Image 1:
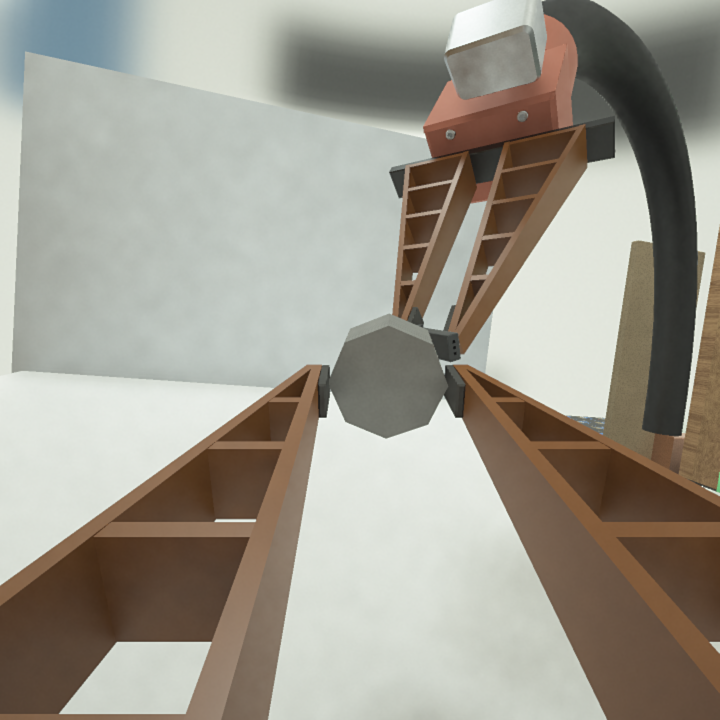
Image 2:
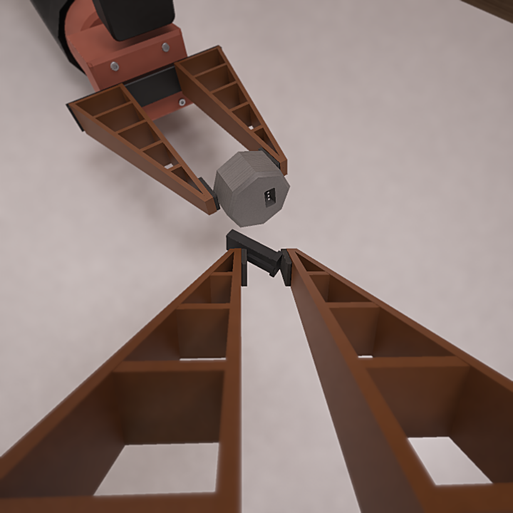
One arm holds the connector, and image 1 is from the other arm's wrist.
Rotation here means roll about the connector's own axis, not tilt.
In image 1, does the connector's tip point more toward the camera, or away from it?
Toward

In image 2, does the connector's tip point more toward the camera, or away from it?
Away
